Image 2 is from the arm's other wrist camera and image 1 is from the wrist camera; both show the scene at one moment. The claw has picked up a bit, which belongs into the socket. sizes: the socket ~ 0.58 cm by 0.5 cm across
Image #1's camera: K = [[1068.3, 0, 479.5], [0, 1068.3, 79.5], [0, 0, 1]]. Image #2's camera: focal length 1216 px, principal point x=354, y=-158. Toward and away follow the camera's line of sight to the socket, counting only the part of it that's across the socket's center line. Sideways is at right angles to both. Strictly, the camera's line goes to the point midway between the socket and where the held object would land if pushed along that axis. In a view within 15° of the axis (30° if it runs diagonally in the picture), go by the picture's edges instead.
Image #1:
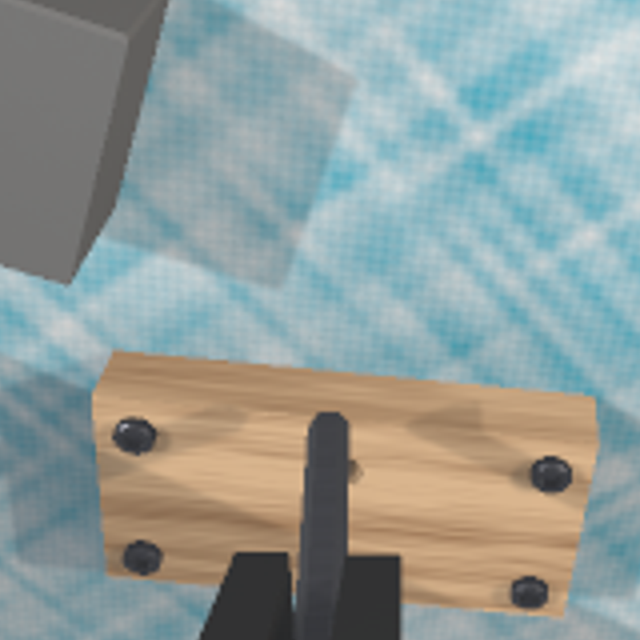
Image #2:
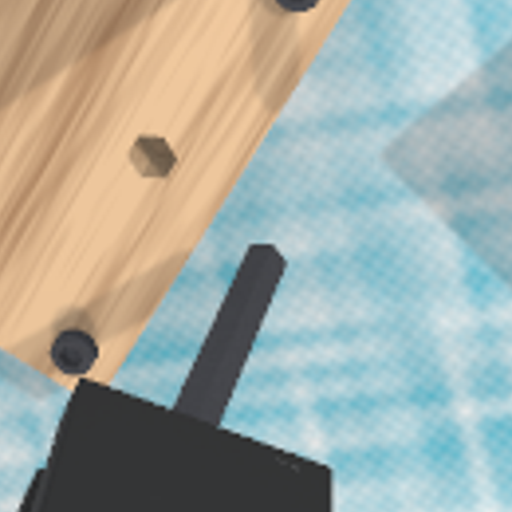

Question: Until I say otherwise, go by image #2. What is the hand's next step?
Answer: Swing the bit's back end 7° towards the camera, pivoting on its tip. Twist it 5° clockwise, as seen from its back end. Move the bit 16.0 mm left. Then slide it straight in.
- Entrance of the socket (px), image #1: x=343, y=473
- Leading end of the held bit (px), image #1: x=329, y=423
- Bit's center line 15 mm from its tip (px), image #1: x=324, y=530
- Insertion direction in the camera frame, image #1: [0.03, -0.46, 0.89]
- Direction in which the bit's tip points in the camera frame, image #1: [-0.09, -0.48, 0.88]
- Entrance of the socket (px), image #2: x=151, y=157
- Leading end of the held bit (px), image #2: x=265, y=259
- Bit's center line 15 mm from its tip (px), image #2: x=220, y=361
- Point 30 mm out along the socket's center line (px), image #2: x=44, y=321
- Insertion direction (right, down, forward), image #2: [0.15, -0.23, 0.96]
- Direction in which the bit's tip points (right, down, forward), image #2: [0.22, -0.32, 0.92]
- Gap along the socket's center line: 7.2 mm
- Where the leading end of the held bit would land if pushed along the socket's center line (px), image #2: x=279, y=223
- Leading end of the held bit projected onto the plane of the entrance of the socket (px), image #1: x=337, y=381
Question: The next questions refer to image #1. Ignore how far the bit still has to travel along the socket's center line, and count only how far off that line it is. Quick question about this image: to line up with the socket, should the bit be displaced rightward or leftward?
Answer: It should be displaced rightward.
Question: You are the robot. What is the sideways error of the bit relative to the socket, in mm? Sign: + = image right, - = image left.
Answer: -2.9 mm
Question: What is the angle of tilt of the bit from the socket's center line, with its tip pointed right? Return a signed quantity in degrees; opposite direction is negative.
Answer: -7
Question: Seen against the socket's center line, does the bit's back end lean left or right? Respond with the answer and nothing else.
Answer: Right
